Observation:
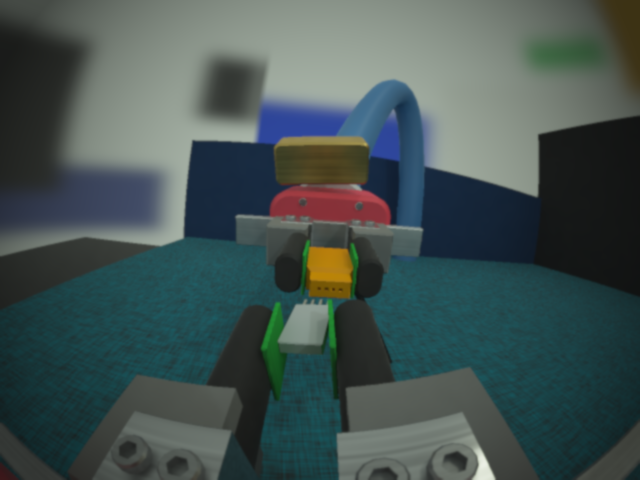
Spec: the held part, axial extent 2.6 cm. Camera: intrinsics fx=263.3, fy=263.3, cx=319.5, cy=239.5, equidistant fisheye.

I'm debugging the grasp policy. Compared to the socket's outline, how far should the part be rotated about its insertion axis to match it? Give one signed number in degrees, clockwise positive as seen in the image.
8°

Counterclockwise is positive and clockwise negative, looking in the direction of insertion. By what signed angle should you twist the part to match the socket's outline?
-8°

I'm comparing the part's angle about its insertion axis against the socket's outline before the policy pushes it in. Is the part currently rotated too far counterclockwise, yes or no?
Yes.

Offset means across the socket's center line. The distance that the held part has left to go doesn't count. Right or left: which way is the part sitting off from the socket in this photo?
left

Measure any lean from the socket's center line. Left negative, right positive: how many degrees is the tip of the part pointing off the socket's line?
9°
